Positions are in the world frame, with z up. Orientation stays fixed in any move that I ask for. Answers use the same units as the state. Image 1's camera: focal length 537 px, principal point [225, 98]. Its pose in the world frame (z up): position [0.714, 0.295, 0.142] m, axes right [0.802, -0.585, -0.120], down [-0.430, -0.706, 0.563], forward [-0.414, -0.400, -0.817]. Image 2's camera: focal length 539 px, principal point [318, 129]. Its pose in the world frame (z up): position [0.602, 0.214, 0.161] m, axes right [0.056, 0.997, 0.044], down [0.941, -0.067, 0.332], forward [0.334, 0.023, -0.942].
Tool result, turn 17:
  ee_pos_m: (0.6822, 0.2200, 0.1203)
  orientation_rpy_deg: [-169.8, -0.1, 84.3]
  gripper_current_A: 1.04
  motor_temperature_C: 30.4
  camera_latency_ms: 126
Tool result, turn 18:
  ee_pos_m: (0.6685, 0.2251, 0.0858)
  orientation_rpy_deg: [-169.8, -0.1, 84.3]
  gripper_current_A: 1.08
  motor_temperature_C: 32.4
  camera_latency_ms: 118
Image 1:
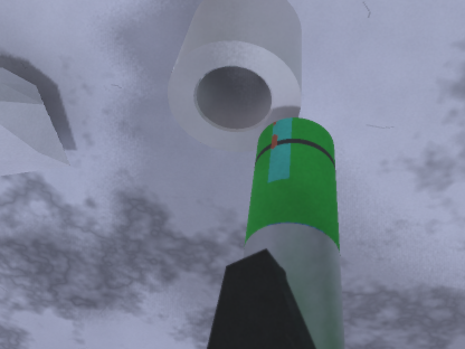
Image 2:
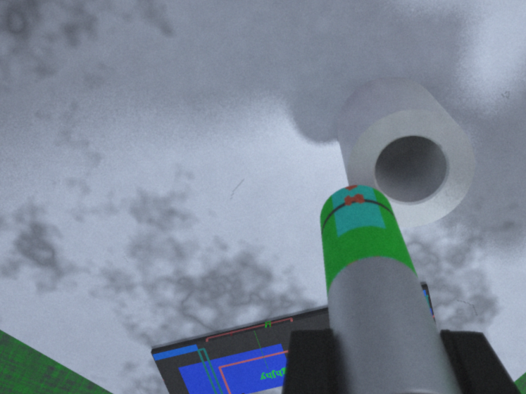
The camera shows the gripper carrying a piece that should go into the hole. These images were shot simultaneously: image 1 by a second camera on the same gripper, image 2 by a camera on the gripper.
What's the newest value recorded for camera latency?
118 ms
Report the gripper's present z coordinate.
0.0858
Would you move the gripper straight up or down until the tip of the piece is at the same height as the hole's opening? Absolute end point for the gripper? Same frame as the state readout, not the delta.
(0.6685, 0.2251, 0.0785)
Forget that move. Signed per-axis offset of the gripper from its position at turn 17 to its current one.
(-0.0137, 0.0051, -0.0345)
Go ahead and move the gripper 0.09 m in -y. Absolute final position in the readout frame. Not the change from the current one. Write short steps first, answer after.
Now at (0.6685, 0.2251, 0.0858)
Move by (0.0000, -0.0900, 0.0000)
x: 0.6685 + 0.0000 = 0.6685
y: 0.2251 - 0.0900 = 0.1351
z: 0.0858 + 0.0000 = 0.0858
Answer: (0.6685, 0.1351, 0.0858)
